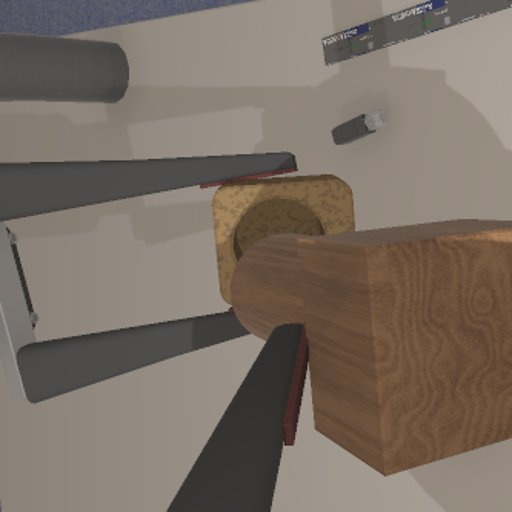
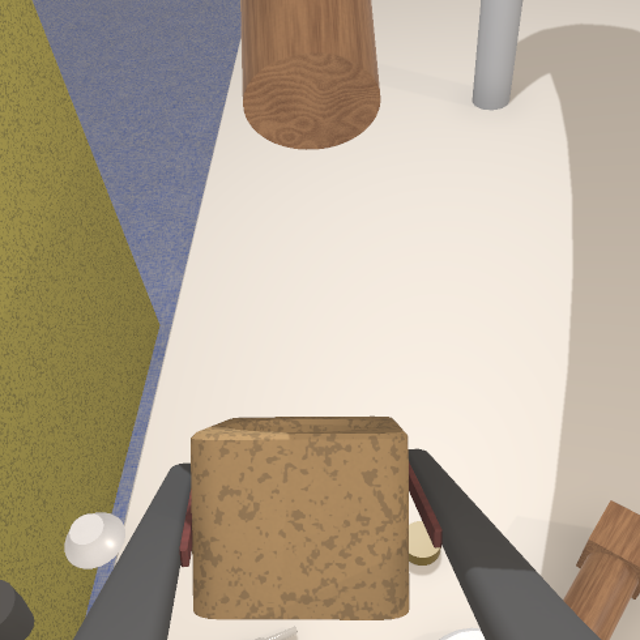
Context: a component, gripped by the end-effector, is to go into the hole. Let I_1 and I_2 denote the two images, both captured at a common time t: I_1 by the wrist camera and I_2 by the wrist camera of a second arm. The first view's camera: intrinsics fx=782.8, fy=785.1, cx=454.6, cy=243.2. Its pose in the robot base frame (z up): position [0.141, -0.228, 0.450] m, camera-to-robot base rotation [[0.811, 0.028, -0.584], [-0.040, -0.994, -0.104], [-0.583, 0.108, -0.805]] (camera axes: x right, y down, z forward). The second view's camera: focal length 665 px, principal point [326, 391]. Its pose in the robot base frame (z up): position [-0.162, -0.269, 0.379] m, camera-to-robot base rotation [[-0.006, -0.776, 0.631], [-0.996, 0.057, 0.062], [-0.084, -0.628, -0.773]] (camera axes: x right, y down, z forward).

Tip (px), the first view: [284, 288]
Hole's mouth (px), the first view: [280, 244]
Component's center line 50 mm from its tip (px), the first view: [362, 310]
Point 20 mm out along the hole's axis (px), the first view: [281, 252]
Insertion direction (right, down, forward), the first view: [-0.23, -0.14, 0.96]
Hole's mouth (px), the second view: [305, 424]
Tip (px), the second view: [312, 106]
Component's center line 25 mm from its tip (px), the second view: [306, 15]
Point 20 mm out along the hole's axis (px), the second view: [304, 334]
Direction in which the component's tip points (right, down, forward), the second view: [0.06, 0.96, -0.29]
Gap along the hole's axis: 70 mm
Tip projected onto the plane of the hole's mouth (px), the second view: [315, 424]
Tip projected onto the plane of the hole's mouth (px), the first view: [279, 250]

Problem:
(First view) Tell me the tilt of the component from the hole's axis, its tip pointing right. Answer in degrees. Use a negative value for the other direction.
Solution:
-18

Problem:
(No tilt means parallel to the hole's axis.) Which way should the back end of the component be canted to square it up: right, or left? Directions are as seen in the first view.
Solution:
It should be canted left.

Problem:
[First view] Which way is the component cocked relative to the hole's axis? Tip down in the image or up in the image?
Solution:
Down

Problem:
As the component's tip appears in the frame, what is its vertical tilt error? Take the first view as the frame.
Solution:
Tip tilted down

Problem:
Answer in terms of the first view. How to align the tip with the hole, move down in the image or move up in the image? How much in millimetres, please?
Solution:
Up, 2 mm

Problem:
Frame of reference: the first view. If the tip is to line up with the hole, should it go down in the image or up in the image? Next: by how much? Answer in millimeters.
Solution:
Up, 2 mm

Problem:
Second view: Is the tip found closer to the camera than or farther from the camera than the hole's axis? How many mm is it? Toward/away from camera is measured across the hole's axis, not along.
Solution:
0 mm
